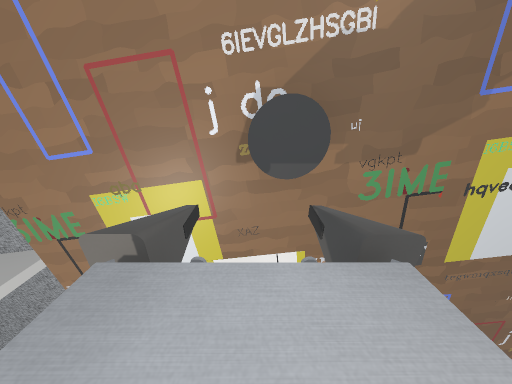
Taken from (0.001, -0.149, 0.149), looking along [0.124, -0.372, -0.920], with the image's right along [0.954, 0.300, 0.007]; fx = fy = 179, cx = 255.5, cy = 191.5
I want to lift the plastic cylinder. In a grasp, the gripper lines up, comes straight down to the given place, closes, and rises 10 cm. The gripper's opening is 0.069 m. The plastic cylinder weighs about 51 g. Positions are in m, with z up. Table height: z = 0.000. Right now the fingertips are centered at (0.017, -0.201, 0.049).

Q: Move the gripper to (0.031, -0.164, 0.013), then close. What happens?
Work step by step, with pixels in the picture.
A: Open fingertips: (240, 149) and (332, 149)
Their height above the table: 0.013 m
Way in: clear.
The fingers overlap it by 0.010 m from their tips.
Width at the pads: 0.055 m
Once gripped, the pads press on it about 10° from head-on.
Weight: about 51 g
Center of mass: (286, 138), 0.008 m horizontally from the middle of where it's gripped
The pads can hold that.
Answer: It's held firmly, and lifts cleanly.

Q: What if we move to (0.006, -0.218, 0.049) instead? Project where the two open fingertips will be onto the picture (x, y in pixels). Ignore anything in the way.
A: (177, 226) and (282, 227)
